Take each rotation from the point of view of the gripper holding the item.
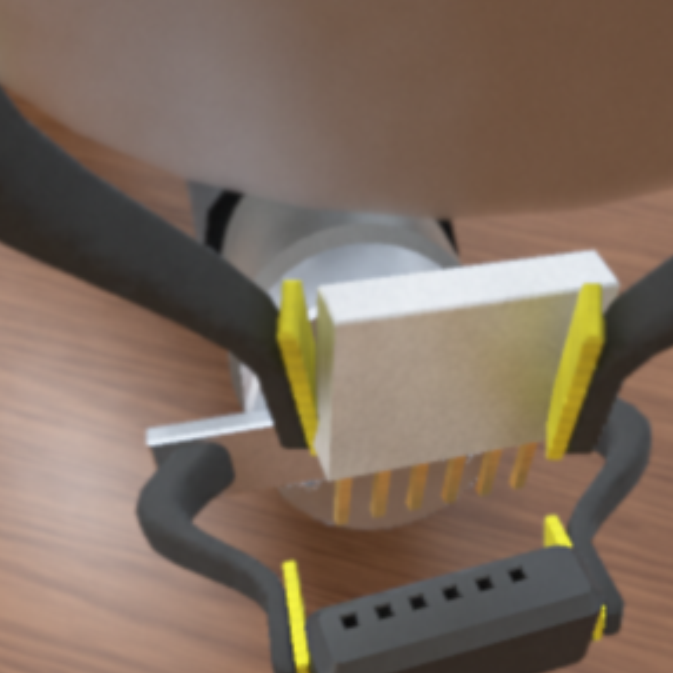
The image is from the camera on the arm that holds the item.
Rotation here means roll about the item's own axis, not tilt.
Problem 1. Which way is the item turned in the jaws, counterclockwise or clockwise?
counterclockwise
